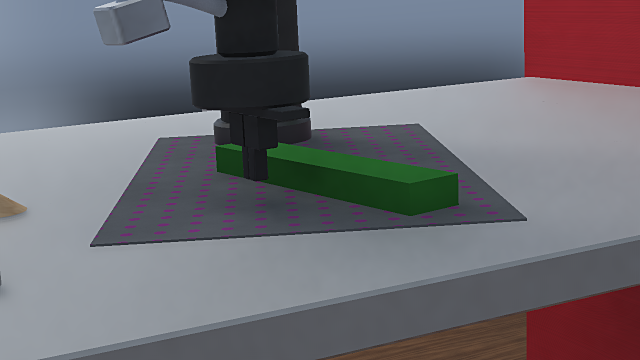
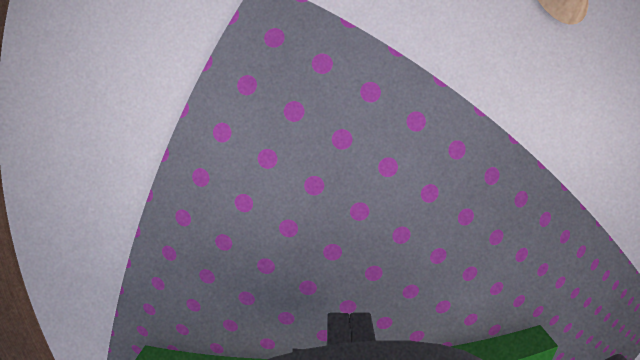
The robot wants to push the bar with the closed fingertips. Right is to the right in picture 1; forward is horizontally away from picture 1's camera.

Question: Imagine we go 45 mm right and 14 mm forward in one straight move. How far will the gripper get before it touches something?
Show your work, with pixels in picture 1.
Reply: Path of the gripper's tip: (256, 178) to (323, 171)
Height above the table: 14 mm to 14 mm
After 33 mm, a finger hits the bar at (302, 162).
Answer: About 33 mm
